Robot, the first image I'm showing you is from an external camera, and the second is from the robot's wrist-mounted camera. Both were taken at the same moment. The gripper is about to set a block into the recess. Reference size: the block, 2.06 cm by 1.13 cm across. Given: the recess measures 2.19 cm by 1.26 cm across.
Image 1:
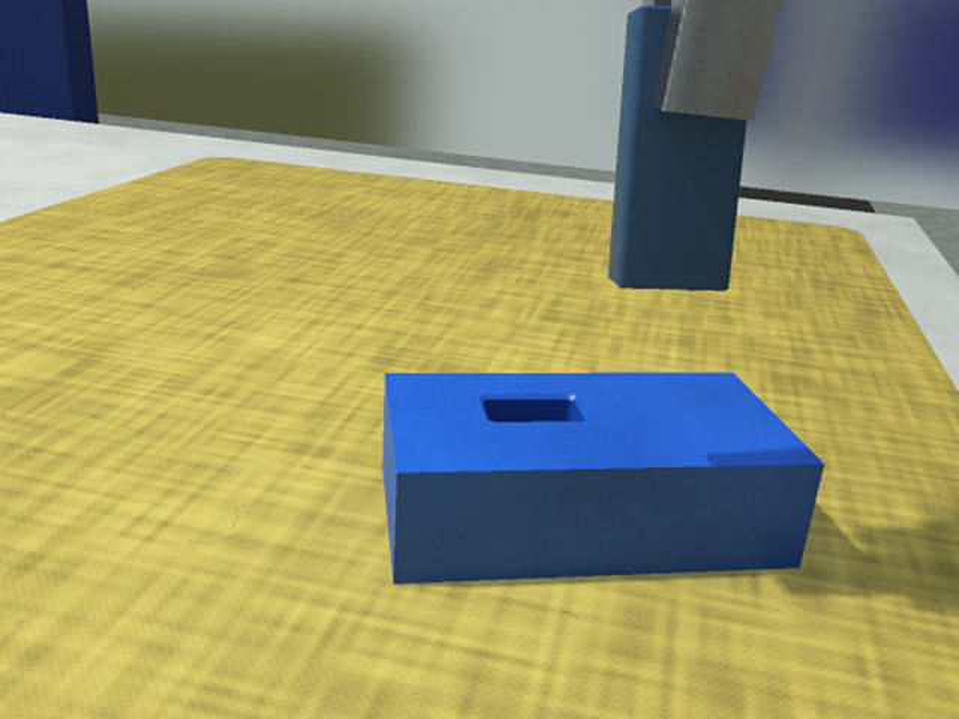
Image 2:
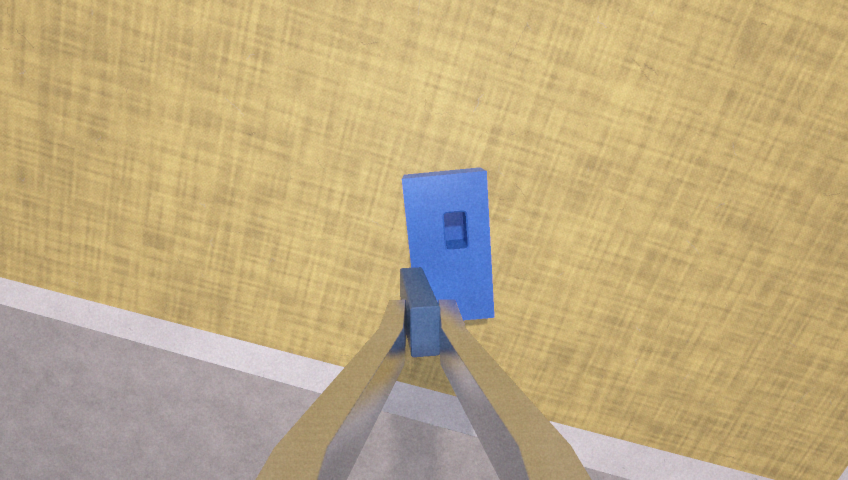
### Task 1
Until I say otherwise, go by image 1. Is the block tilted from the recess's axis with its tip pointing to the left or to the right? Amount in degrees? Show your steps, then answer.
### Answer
Tip at [666, 284]
30 mm back along its center line: [681, 119]
If it were straight, that would be at [690, 121]
The difference has a component of 7.7 px to the left
At about 5.75 px/mm, that's 7.7 / 5.75 = 1.3 mm
Its back end leans asin(1.3 / 30) = 2° that way, so its tip points to the right
=> Right, 2 deg
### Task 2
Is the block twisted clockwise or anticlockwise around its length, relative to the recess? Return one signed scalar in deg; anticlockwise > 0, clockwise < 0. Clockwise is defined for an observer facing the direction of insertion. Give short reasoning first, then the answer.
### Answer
Across its tip, its midline runs from [614, 283] to [718, 286]
Matched to the recess, that would run from [615, 284] to [716, 285]
So it's rolled about 5° clockwise
=> -5
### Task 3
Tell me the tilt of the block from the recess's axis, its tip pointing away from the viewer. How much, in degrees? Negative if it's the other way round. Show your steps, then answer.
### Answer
Tip at [666, 284]
30 mm back along its center line: [681, 119]
If it were straight, that would be at [690, 121]
The difference has a component of 3.2 px away from the viewer
At about 0.79 px/mm, that's 3.2 / 0.79 = 4.1 mm
Its back end leans asin(4.1 / 30) = 8° that way, so its tip points toward the viewer
=> -8
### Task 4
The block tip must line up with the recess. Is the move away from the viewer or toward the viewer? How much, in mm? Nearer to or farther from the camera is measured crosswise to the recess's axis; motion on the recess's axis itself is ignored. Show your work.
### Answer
Image 1: tip at [666, 284], recess at [533, 407]
Image 2: tip at [411, 287], recess at [456, 231]
Let g be the gap along the axis, d the offset away from image 1's camera, and s the offset to the right in image 1
s ≈ 24.0 mm
In image 1 it looks 25.3 mm out along the axis: 0.9 g + 0.43 d - 0.03 s = 25.3
In image 2 it looks -29.8 mm across the axis (right is positive): 0.85 d - 0.53 s = -29.8
Solving: g = 38.5 mm, d = -20.1 mm
=> Away, 20.1 mm
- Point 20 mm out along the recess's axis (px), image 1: [541, 325]
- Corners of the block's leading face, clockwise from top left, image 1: [609, 278], [709, 281], [727, 291], [620, 288]
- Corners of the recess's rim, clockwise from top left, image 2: [443, 213], [465, 211], [468, 248], [446, 250]
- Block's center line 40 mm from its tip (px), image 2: [422, 322]
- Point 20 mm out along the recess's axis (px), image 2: [459, 240]
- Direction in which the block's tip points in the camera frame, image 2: [-0.14, -0.24, 0.96]
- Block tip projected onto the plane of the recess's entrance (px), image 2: [413, 263]
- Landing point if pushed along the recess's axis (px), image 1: [640, 464]
